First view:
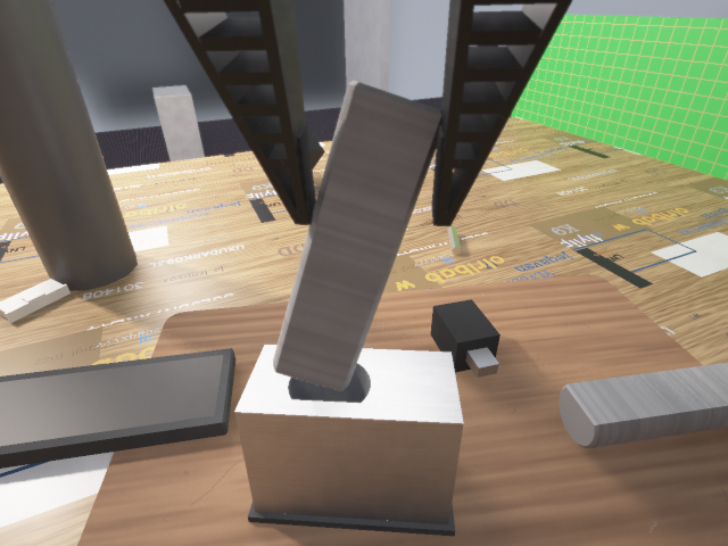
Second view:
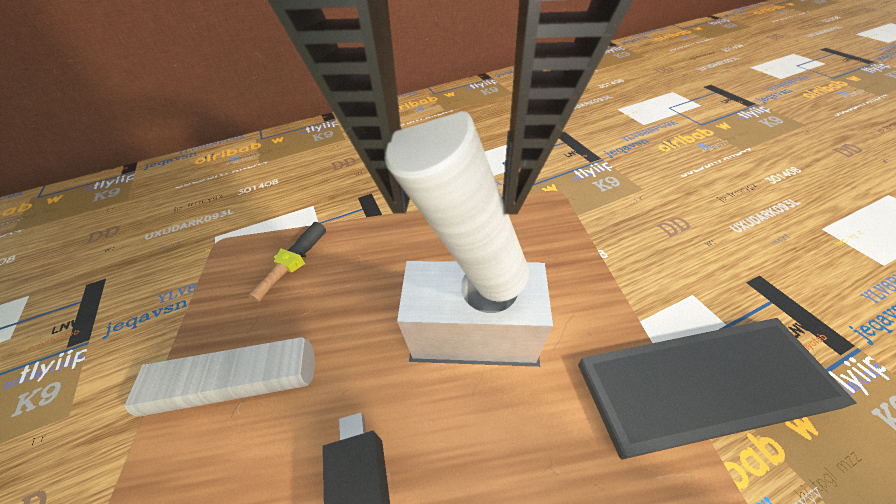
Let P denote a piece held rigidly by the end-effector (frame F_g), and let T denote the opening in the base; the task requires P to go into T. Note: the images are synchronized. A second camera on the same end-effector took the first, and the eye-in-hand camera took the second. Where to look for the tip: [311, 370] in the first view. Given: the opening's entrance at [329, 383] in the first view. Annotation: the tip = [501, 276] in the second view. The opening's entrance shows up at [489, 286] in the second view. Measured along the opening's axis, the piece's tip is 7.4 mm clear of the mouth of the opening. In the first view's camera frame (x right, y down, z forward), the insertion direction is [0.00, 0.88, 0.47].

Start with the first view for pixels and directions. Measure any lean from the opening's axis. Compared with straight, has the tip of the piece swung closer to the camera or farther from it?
closer

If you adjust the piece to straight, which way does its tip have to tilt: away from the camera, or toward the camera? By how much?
Away from the camera, 2 degrees
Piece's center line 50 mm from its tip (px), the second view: [471, 220]
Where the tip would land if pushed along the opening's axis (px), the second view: [500, 283]
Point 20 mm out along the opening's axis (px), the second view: [491, 265]

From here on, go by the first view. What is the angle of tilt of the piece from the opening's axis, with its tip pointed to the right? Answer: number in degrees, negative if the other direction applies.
-18

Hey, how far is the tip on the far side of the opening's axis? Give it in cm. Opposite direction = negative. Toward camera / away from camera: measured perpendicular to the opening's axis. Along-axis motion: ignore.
-0.08

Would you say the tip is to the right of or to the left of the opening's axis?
Left

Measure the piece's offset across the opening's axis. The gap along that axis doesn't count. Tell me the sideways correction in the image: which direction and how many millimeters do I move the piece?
Right, 6.0 mm
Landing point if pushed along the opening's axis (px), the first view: [313, 386]
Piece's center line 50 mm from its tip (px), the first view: [353, 241]
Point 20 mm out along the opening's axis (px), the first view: [327, 338]

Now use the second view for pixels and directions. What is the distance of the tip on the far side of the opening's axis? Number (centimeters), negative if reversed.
0.26

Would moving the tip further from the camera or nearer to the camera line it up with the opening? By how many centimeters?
Nearer, 0.26 cm
